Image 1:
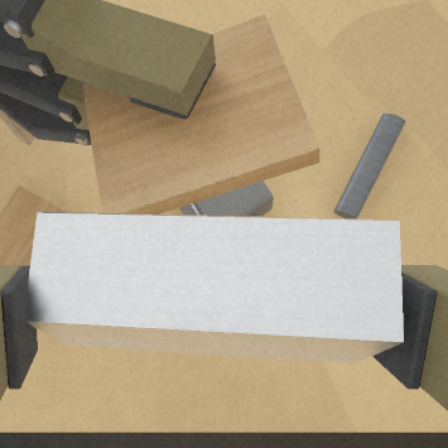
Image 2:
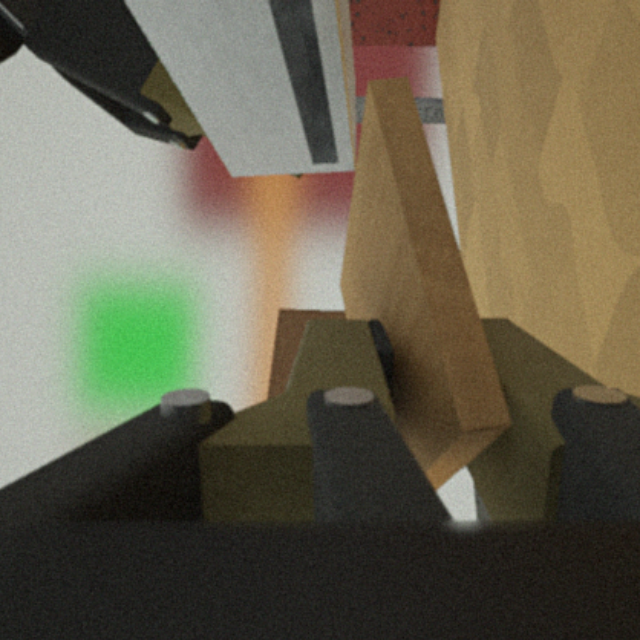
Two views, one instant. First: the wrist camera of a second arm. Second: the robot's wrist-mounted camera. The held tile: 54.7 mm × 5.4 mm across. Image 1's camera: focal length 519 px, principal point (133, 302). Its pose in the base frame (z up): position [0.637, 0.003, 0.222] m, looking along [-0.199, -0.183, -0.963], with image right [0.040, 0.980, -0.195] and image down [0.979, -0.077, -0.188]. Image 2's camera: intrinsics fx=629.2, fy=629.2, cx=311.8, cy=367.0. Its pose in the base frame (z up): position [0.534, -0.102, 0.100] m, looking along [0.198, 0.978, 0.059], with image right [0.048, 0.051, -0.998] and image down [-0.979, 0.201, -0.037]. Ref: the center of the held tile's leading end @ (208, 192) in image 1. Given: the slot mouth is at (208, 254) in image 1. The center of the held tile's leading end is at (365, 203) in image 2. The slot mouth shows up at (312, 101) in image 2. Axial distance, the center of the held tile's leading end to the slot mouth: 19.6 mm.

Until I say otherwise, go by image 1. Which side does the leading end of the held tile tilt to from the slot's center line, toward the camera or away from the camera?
Toward

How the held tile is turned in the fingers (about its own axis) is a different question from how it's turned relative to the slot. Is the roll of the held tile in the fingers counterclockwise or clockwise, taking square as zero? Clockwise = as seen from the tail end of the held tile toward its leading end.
Clockwise

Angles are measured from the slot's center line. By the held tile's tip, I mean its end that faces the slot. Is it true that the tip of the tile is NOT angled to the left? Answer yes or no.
yes

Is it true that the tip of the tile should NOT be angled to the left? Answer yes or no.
no

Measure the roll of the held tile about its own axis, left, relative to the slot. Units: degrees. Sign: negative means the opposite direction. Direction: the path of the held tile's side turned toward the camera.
9.7

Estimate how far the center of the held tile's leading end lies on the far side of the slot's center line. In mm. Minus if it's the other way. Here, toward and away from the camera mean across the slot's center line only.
9

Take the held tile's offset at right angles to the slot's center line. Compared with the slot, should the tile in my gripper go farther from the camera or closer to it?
It should go closer to the camera.
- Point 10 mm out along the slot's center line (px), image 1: (210, 212)
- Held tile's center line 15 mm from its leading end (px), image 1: (196, 146)
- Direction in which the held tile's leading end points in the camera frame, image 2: [-0.17, -0.92, 0.36]
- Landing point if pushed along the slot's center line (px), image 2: (364, 95)
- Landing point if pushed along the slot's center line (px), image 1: (204, 266)
